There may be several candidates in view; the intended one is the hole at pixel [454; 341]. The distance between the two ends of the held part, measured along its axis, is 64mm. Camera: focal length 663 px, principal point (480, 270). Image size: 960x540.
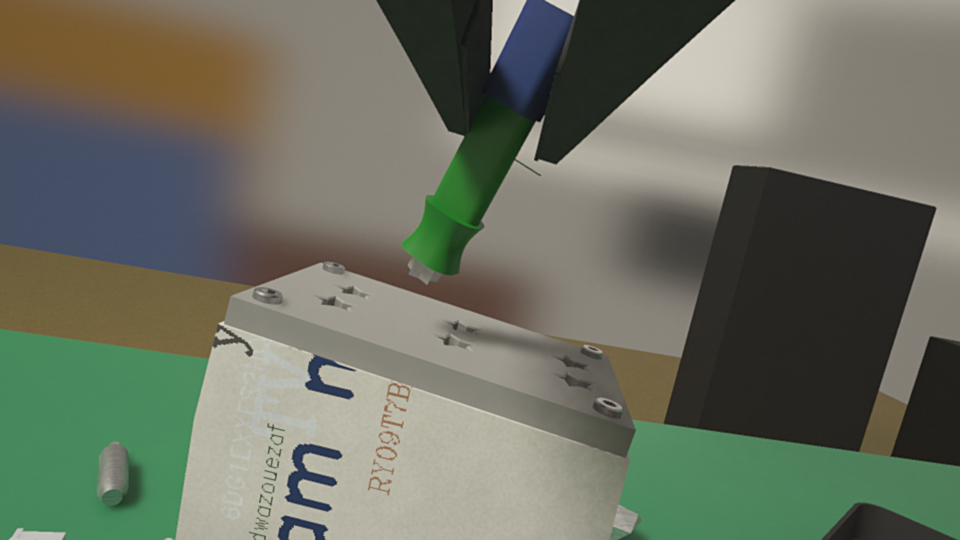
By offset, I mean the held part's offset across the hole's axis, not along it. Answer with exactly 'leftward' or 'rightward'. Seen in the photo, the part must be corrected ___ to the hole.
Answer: rightward

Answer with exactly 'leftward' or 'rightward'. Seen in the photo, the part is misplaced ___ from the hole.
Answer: leftward

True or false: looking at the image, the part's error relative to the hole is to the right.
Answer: False

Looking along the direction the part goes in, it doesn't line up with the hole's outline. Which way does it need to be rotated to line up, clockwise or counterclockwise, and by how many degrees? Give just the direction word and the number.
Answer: counterclockwise 18

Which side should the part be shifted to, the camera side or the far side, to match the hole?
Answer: The camera side, 1.4 mm.

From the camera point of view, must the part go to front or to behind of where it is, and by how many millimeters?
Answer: To front, 1.4 mm

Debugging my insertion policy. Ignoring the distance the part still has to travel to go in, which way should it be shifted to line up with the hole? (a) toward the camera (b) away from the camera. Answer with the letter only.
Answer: a

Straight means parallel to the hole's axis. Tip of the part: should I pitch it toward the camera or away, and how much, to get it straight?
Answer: Toward, 10°

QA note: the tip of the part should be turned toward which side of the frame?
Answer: Right
